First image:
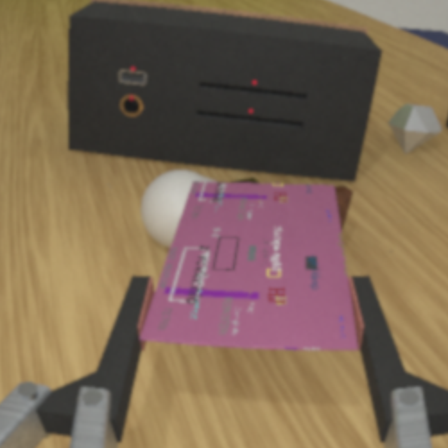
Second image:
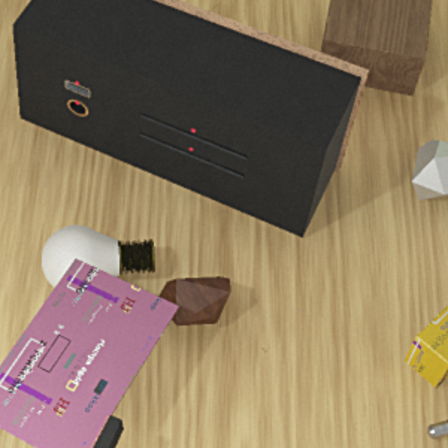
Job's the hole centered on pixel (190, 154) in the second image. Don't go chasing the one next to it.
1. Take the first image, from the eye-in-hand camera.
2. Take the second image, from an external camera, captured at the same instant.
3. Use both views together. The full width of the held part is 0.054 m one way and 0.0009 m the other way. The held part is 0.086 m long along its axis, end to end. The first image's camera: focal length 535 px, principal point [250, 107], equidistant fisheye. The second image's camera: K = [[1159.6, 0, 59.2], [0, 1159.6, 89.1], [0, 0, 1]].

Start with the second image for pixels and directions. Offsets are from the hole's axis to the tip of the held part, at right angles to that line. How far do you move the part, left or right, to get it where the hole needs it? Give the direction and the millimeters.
3.1 mm left
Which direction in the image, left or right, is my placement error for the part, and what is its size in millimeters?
Right, 3.1 mm
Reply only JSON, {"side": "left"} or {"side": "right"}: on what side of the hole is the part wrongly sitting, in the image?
{"side": "right"}
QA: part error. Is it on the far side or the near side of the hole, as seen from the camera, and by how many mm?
Near side, 6.9 mm
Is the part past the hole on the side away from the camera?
No
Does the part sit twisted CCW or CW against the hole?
It sits twisted 7° CCW.
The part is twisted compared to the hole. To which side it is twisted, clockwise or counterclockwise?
Counterclockwise
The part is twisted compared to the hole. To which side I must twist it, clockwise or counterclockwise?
Clockwise
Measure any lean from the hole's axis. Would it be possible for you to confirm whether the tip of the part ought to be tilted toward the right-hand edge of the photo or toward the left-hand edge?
It ought to be tilted toward the left-hand edge.
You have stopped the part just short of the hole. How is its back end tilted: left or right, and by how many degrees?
Left, 4°
